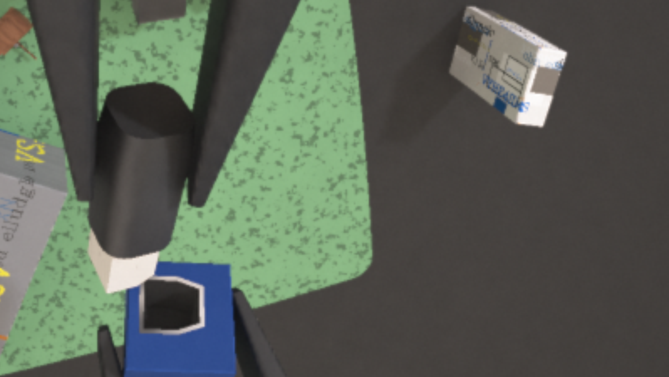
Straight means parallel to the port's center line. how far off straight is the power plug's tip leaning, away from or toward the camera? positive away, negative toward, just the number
-8°

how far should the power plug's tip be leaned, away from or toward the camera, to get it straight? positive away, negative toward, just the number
+8°

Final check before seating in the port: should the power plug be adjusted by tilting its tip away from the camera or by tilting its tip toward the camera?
It should be adjusted by tilting its tip 8° away from the camera.

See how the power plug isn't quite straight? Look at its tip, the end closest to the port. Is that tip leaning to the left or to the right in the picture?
Left

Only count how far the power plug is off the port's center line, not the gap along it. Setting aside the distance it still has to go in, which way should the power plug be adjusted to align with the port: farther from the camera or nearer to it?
Nearer

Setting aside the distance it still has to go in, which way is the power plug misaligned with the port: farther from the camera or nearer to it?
Farther

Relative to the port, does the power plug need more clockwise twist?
Yes.

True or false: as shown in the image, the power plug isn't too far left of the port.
False
